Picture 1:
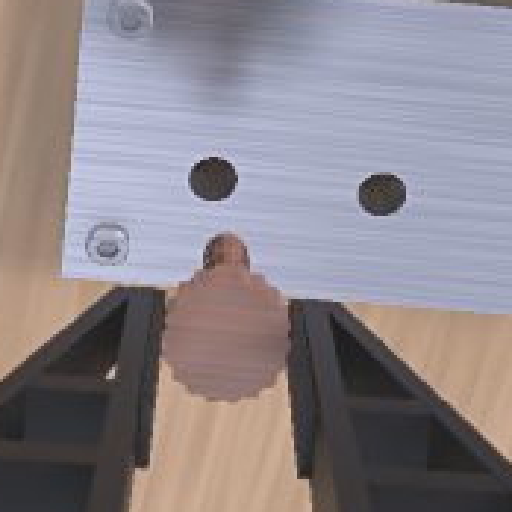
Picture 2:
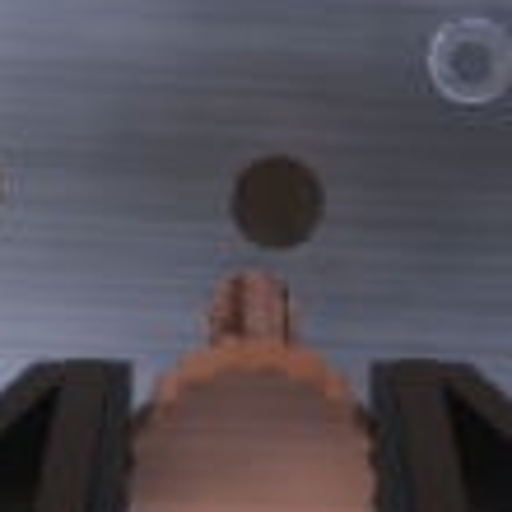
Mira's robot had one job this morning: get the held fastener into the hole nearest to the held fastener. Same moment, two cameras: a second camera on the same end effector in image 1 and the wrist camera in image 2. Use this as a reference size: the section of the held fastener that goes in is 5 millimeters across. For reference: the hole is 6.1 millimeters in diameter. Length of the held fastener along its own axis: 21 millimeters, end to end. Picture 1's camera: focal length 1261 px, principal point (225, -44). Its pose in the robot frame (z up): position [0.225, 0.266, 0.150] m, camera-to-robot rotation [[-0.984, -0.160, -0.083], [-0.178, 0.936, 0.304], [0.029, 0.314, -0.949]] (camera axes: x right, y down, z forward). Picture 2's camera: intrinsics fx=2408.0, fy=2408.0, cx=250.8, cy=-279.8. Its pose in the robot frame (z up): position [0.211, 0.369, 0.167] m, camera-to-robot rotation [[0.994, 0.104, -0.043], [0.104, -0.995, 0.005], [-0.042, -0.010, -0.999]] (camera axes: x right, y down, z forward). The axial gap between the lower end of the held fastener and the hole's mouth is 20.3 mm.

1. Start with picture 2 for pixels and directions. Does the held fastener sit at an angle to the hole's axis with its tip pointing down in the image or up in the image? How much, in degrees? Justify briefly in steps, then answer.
Tip at (251, 310)
20 mm back along its center line: (251, 476)
If it were straight, that would be at (234, 409)
The difference has a component of 68.3 px down in the image
At about 21.03 px/mm, that's 68.3 / 21.03 = 3.2 mm
Its rear end leans asin(3.2 / 20) = 9° that way, so its tip points up in the image
Answer: Up, 9°

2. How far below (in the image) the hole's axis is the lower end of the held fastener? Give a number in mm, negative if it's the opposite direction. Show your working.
Tip at (251, 310), hole at (277, 202)
Gap along the axis ≈ 20.3 mm
Pushed straight in, it lands at (264, 236)
Its miss has a component of 33.6 px down in the image
Scale that way ≈ 15.56 px/mm
Offset = 33.6 / 15.56 = 2.2 mm
Answer: 2.2

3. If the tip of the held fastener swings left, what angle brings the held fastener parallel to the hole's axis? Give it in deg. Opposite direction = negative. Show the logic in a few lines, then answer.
Tip at (251, 310)
20 mm back along its center line: (251, 476)
If it were straight, that would be at (234, 409)
The difference has a component of 17.3 px right
At about 20.95 px/mm, that's 17.3 / 20.95 = 0.8 mm
Its rear end leans asin(0.8 / 20) = 2° that way, so its tip points left
Answer: -2
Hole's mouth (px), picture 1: (213, 179)
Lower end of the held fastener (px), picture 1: (226, 253)
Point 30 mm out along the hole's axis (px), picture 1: (219, 324)
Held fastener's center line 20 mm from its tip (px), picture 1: (226, 338)
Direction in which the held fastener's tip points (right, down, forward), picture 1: [0.00, -0.15, 0.99]
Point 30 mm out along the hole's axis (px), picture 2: (259, 312)
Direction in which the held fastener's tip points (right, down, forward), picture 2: [0.00, -0.15, 0.99]
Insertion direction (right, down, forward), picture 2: [0.04, 0.01, 1.00]
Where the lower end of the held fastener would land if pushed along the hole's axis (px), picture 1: (221, 164)
